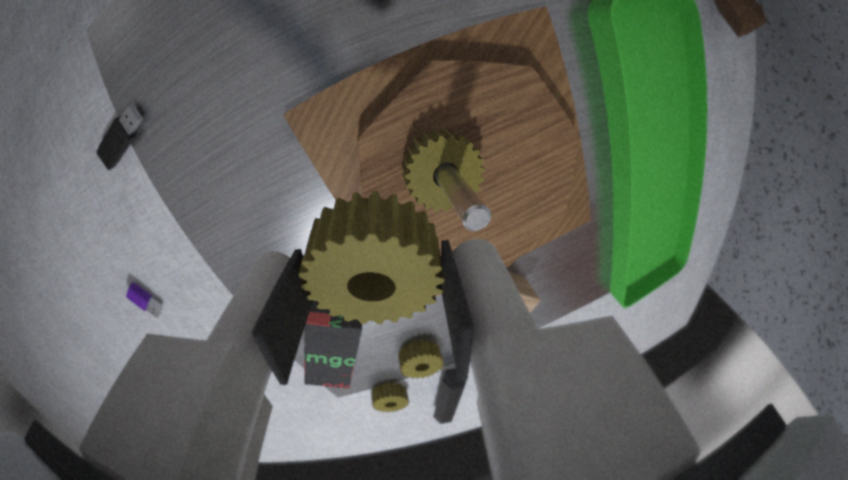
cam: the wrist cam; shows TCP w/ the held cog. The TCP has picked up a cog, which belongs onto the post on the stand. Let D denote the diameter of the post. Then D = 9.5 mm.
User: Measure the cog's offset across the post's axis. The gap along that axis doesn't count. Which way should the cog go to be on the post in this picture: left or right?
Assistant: right
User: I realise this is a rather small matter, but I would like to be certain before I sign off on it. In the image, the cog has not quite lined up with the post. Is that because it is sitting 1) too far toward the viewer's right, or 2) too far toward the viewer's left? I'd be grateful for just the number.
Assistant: 2
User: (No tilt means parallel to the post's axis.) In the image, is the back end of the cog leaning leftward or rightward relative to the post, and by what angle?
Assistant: Leftward, 9°
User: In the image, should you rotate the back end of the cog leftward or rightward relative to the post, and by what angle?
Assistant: Rightward, 9°
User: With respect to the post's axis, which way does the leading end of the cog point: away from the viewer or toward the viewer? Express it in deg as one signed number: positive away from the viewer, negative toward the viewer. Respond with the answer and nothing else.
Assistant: -10
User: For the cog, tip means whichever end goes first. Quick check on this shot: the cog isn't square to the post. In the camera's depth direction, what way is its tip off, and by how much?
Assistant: Toward the camera, 10°
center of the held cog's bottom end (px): (373, 244)
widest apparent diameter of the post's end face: 23 px
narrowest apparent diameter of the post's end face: 19 px
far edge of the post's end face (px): (480, 228)
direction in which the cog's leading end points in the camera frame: [-0.08, -0.70, 0.71]
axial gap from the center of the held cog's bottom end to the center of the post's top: 8.1 mm
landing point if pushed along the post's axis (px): (372, 229)
